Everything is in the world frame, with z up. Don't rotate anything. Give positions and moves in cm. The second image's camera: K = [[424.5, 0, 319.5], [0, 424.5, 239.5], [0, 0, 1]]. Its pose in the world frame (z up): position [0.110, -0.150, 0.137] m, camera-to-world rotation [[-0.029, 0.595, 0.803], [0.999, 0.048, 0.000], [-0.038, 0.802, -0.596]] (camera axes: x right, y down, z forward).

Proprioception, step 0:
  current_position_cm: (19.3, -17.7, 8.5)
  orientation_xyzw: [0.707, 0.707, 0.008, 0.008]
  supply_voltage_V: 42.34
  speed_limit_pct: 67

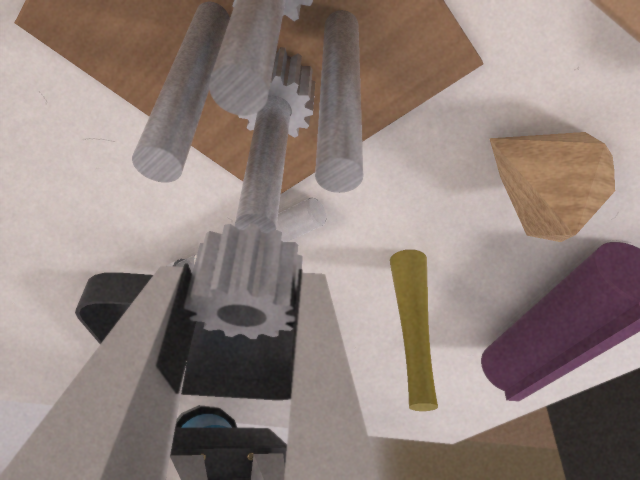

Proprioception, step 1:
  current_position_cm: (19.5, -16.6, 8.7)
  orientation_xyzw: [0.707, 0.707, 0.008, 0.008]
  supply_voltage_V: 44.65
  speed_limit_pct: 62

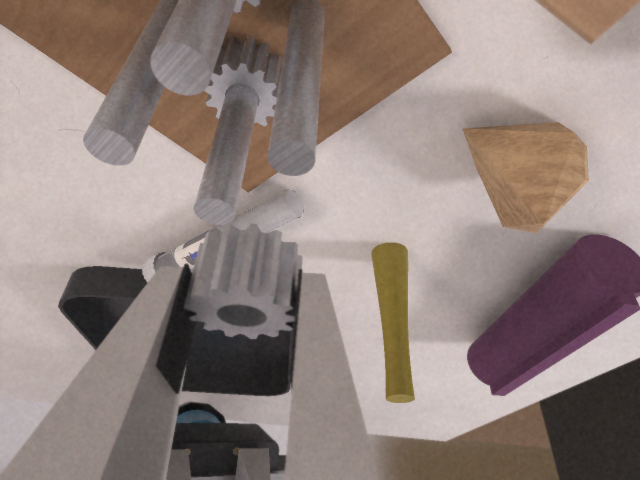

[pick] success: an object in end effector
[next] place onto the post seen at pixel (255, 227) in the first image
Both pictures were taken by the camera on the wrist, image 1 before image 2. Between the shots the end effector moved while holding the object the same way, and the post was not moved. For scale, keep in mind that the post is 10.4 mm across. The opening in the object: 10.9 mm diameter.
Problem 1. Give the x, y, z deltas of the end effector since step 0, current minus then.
(0.2, 1.1, 0.2)
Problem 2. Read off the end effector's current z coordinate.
8.7 cm
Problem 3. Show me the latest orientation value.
[0.707, 0.707, 0.008, 0.008]
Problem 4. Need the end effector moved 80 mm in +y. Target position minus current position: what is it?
(0.0, 8.0, 0.0)
